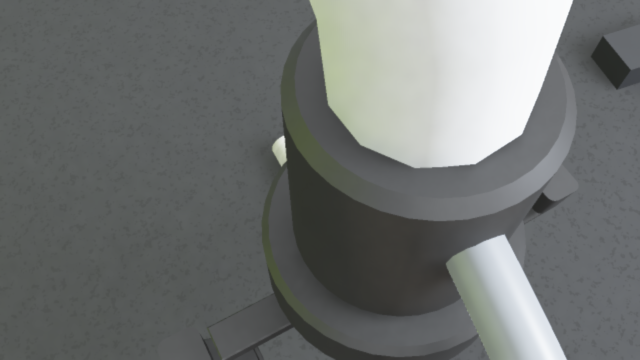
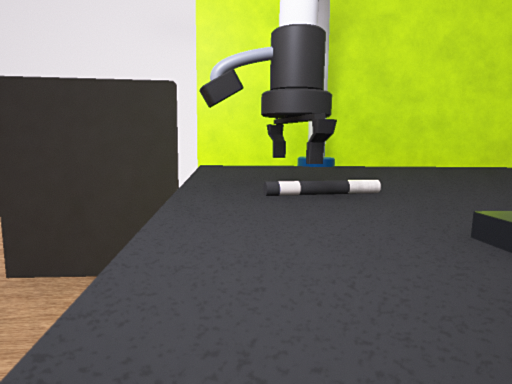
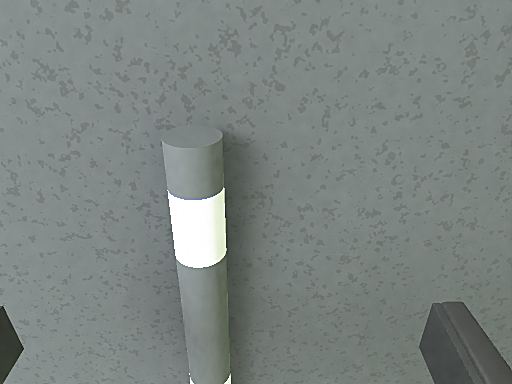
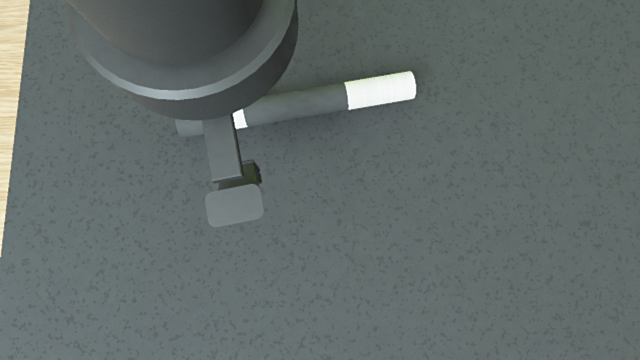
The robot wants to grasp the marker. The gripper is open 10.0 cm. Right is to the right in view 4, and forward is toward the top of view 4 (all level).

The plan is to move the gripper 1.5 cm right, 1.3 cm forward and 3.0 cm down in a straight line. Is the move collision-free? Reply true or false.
true
